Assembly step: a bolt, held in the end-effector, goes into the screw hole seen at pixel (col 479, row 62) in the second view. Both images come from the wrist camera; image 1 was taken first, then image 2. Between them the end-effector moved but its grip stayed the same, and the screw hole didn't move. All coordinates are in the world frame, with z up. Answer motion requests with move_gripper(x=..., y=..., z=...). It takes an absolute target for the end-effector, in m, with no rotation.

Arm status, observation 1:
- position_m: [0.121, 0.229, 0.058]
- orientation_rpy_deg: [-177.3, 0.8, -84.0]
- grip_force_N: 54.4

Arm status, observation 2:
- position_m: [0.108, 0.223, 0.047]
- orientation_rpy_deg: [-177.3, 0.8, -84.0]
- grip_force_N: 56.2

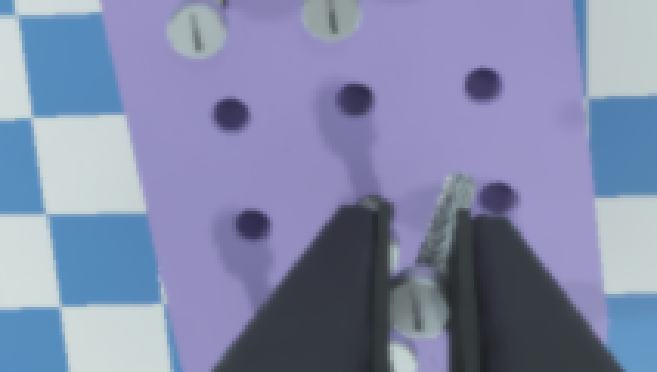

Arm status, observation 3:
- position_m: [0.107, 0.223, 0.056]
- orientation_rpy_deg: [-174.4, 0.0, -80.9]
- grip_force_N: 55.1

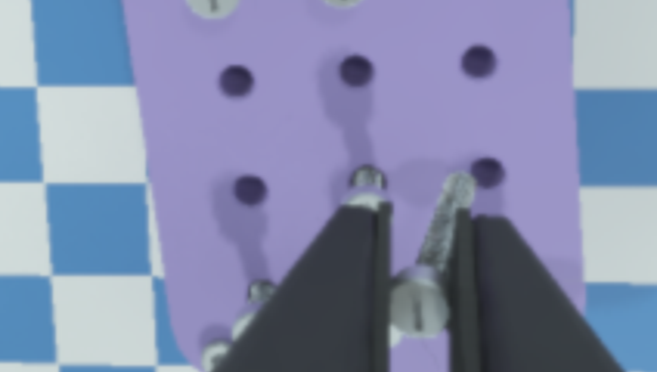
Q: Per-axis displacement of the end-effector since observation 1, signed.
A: [-0.014, -0.006, -0.002]
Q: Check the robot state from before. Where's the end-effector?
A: [0.107, 0.223, 0.056]
